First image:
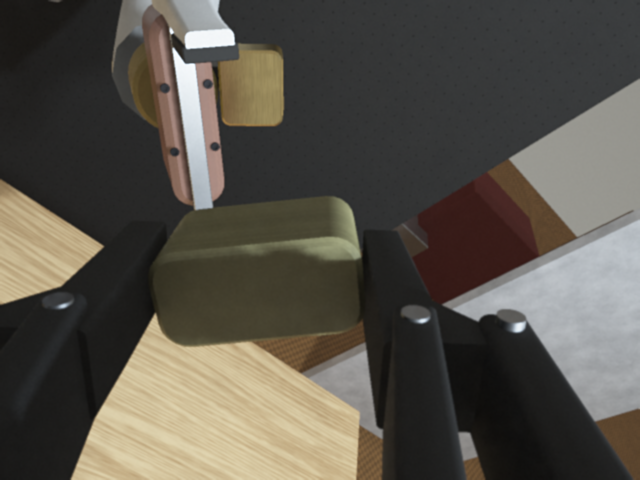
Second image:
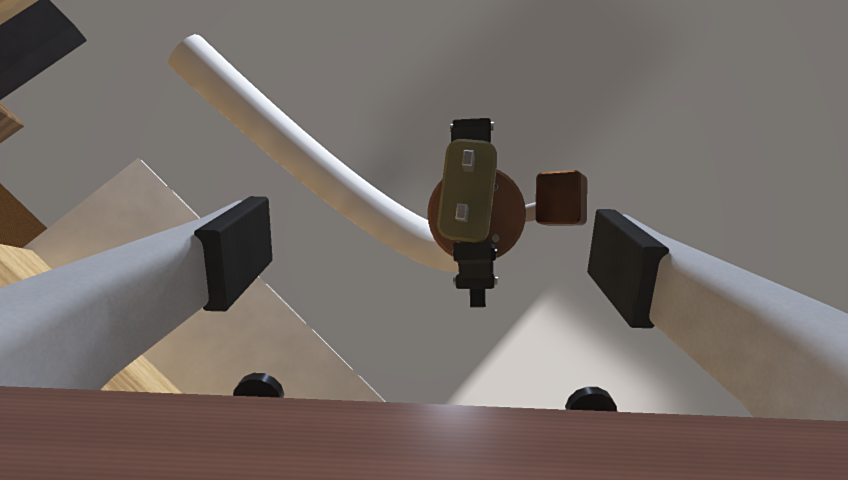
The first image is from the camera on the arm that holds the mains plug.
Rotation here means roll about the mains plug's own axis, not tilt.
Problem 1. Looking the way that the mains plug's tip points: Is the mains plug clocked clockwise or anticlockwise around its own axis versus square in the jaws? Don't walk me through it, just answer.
Anticlockwise

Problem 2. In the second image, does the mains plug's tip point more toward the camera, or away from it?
Toward

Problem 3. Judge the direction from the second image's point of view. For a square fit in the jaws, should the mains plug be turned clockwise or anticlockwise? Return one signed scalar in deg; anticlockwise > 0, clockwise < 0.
8

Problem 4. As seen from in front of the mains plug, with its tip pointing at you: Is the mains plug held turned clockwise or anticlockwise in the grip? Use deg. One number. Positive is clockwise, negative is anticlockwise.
8
